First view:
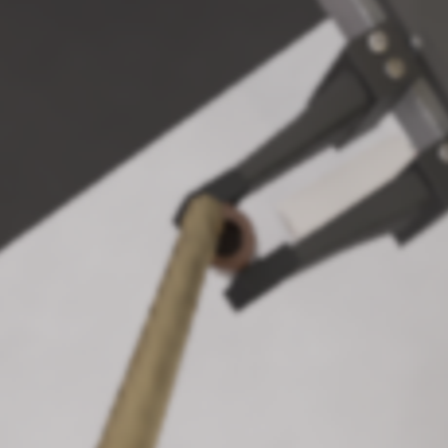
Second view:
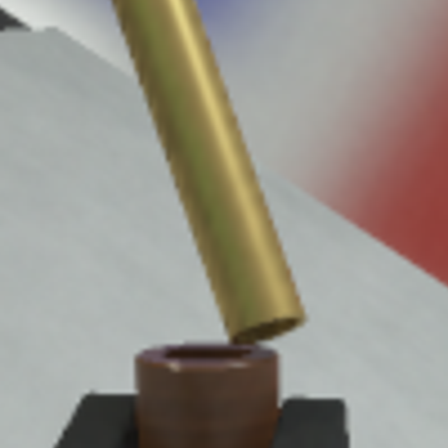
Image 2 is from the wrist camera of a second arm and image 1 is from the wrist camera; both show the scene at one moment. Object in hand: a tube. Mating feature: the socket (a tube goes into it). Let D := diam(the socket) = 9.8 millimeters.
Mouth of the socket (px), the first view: (224, 237)
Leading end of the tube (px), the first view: (205, 214)
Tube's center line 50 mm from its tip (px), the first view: (177, 297)
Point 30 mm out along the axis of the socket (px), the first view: (215, 218)
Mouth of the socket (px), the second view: (207, 353)
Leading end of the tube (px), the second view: (268, 330)
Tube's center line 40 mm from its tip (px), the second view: (155, 8)
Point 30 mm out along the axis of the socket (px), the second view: (195, 72)
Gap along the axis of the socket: 2.6 mm
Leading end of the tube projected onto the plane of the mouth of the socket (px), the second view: (269, 353)
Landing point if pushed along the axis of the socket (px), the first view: (206, 215)
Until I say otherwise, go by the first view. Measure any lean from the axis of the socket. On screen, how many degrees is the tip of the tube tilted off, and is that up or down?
27.9°, up
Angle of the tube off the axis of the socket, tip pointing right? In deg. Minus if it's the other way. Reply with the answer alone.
2.6
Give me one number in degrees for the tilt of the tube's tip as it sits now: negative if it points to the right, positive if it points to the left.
-2.6°
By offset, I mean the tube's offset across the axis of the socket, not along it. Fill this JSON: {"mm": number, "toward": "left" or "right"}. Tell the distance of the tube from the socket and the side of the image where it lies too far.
{"mm": 4.4, "toward": "left"}
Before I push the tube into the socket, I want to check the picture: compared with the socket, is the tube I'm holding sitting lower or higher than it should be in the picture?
higher
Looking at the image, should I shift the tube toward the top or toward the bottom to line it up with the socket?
Shift it toward the bottom of the image.
